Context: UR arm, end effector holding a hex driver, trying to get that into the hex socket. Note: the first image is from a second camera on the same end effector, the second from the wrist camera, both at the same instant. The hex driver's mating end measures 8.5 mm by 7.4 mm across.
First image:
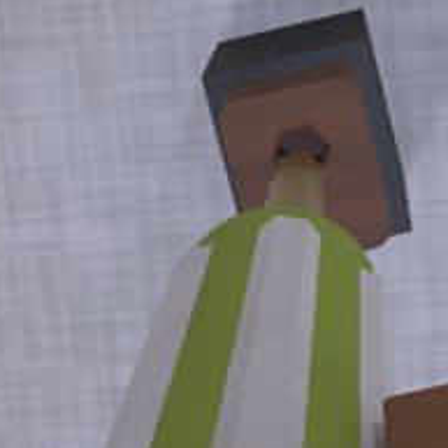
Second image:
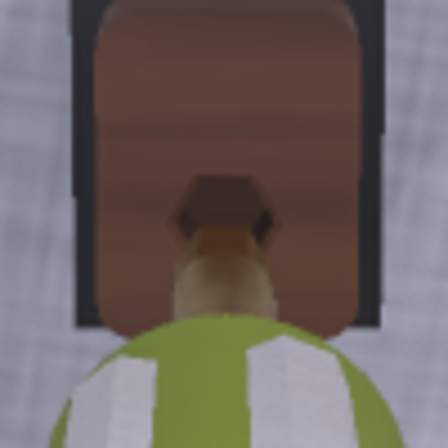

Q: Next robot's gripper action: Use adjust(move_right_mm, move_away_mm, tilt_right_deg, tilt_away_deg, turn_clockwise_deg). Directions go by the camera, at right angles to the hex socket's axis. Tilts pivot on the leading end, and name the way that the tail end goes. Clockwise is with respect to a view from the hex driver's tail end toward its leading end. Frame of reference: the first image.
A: adjust(0.0, 0.2, 0, 0, 0)
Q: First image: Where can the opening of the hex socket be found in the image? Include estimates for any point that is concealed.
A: x=301, y=152
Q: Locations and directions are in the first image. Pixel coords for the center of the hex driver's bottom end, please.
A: x=298, y=174
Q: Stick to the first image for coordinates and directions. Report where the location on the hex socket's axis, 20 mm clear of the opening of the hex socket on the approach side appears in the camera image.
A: x=296, y=188
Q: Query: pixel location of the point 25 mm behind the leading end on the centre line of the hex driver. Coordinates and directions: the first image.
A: x=290, y=227
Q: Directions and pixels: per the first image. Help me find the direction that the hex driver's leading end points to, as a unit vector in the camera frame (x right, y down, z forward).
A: [0.01, -0.16, 0.99]
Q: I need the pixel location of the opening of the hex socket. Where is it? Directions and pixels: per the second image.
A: x=224, y=223
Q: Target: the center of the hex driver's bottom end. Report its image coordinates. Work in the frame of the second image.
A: x=223, y=265
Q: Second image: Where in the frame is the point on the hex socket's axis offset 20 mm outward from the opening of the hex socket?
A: x=223, y=287
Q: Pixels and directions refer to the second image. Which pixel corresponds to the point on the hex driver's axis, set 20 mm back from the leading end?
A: x=224, y=337
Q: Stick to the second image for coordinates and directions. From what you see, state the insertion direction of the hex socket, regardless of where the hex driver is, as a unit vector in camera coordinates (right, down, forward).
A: [0.00, -0.21, 0.98]
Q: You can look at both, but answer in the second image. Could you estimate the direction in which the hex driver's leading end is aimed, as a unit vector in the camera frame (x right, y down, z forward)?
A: [-0.01, -0.21, 0.98]
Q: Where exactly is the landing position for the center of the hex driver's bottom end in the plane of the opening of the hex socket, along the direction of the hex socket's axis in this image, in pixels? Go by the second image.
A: x=223, y=224
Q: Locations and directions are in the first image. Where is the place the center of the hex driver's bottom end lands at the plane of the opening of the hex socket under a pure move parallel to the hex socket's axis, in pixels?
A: x=301, y=151
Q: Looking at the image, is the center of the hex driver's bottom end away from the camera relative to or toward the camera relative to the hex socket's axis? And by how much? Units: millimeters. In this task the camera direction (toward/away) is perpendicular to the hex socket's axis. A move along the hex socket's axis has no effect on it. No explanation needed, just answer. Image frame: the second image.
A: 0.1 mm away
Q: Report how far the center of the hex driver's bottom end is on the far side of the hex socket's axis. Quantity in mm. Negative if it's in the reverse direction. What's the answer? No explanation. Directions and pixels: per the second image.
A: 0.1
